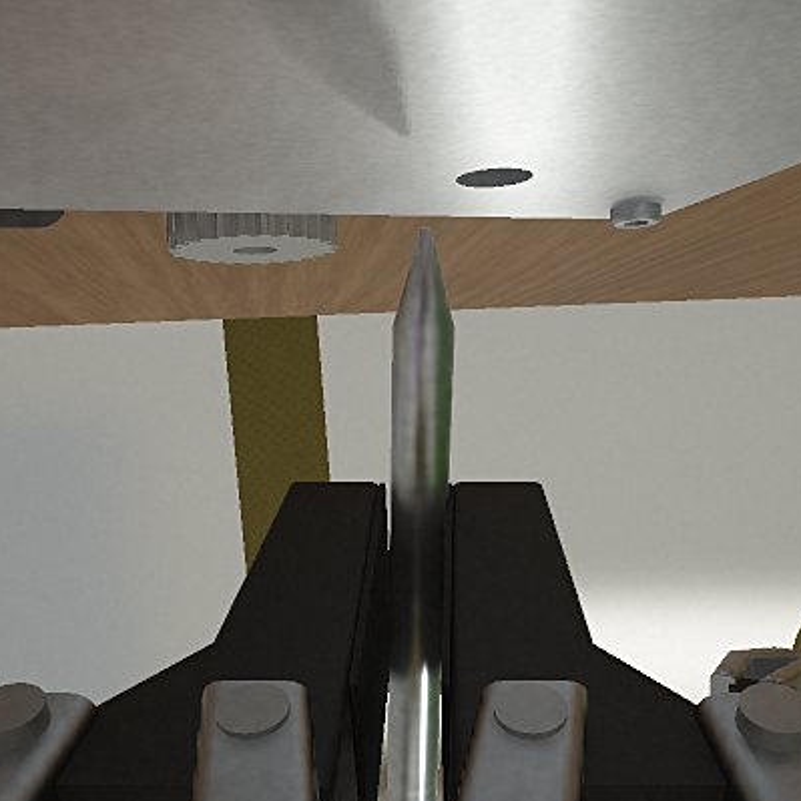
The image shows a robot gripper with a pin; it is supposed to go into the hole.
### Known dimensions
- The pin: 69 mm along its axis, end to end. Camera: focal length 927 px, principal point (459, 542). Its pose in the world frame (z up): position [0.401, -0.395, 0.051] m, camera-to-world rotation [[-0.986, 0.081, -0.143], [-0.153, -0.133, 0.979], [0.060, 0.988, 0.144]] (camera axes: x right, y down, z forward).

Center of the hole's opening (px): (494, 178)
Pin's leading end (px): (426, 228)
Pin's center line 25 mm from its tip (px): (419, 508)
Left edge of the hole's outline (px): (455, 180)
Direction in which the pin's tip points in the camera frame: [0.04, -0.92, -0.40]
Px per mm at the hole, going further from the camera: 2.8
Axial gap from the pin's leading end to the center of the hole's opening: 4.7 mm
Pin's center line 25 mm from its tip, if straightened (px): (444, 526)
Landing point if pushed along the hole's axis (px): (422, 169)

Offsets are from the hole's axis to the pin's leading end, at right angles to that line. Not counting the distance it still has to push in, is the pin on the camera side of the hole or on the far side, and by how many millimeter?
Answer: On the camera side, 4.6 mm.

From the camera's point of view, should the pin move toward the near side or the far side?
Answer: Toward the far side.

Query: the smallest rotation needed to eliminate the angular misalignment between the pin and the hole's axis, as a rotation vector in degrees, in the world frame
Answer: [16, -3, 0]

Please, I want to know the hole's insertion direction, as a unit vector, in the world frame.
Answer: [0.00, 0.00, -1.00]

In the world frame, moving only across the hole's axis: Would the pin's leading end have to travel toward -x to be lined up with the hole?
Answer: Yes

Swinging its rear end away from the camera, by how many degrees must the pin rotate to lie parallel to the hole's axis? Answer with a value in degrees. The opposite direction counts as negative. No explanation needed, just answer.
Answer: -15

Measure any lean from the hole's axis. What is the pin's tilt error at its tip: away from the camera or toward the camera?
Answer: The tip is off by 15° toward the camera.

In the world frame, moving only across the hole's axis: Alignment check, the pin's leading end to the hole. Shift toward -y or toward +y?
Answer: +y

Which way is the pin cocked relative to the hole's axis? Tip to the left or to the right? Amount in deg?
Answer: 6° right
